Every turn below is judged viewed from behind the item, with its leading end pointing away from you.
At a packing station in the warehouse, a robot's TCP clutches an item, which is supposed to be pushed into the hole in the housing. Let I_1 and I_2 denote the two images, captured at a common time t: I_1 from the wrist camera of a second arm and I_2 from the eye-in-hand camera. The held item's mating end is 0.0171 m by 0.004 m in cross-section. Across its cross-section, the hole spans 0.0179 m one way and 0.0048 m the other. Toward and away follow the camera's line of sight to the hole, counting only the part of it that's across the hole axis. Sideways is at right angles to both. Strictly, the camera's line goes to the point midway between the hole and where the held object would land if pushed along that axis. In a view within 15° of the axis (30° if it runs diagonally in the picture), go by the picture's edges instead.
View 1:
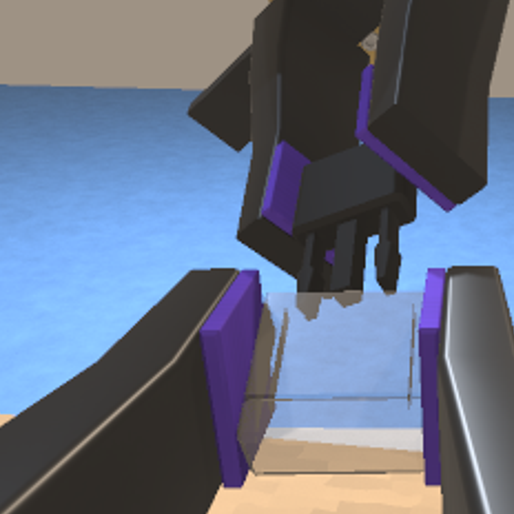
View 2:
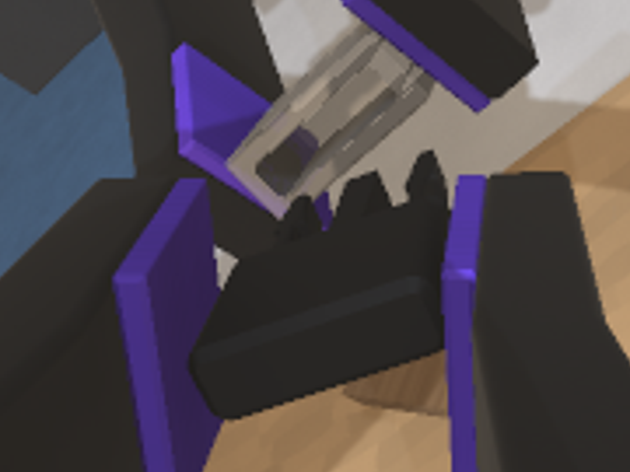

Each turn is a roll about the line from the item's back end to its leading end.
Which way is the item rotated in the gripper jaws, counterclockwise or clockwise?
Counterclockwise
